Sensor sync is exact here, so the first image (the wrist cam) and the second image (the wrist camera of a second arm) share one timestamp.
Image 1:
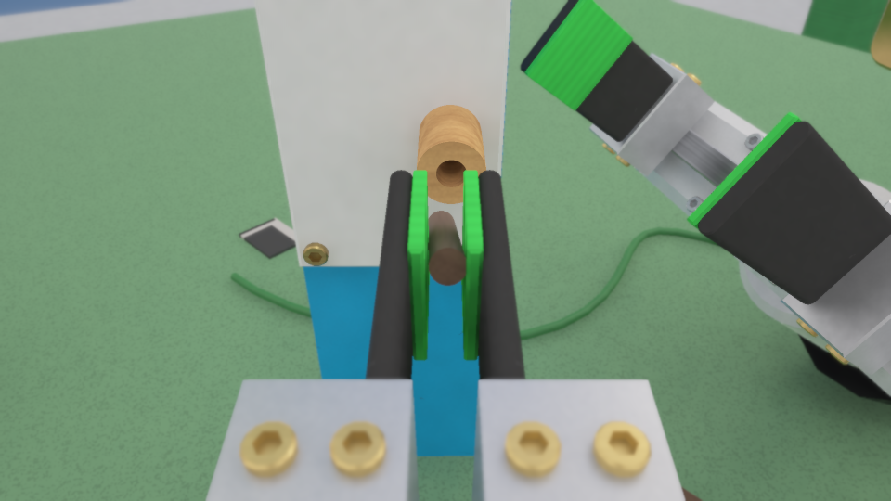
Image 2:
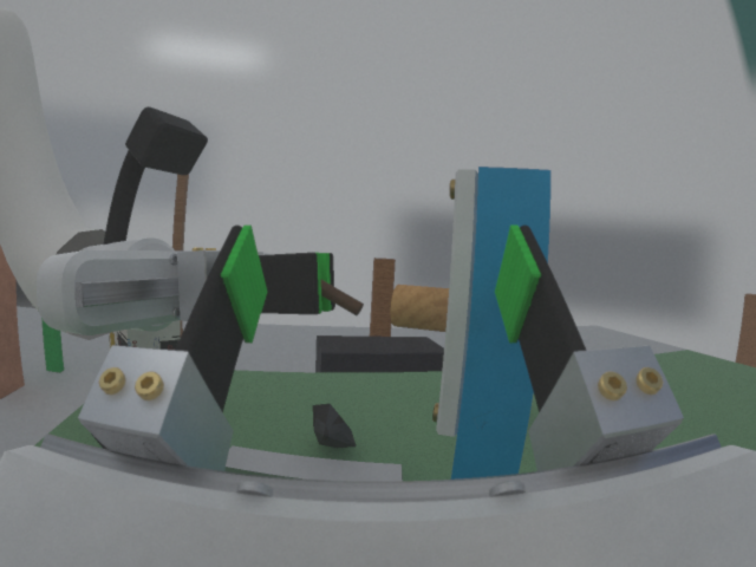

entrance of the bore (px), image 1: (451, 173)
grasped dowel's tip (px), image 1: (441, 224)
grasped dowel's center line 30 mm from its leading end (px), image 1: (446, 257)
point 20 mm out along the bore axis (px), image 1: (453, 224)
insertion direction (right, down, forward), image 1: [-0.01, -0.58, 0.82]
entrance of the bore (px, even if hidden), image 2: (396, 305)
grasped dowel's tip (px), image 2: (359, 309)
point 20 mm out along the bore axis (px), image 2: (344, 300)
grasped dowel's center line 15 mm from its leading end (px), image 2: (326, 290)
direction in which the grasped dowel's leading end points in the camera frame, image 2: [0.85, 0.46, -0.24]
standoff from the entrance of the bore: 14.7 mm
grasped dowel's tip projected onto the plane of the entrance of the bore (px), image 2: (398, 313)
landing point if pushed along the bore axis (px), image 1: (441, 187)
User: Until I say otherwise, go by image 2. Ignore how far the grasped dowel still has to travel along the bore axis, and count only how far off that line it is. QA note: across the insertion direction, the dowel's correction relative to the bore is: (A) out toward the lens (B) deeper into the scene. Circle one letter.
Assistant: A
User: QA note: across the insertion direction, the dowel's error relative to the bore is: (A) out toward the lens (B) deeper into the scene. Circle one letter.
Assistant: B
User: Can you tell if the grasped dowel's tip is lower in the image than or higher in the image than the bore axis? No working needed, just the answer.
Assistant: lower
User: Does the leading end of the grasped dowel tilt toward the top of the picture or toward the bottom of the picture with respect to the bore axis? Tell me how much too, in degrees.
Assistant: down, 23°
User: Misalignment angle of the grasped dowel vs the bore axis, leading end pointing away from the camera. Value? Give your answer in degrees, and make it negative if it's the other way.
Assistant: 5
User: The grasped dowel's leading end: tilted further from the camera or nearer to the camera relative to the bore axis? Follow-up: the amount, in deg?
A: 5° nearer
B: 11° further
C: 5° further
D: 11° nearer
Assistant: C
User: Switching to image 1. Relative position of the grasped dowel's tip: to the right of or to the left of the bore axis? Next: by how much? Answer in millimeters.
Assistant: left, 2.3 mm
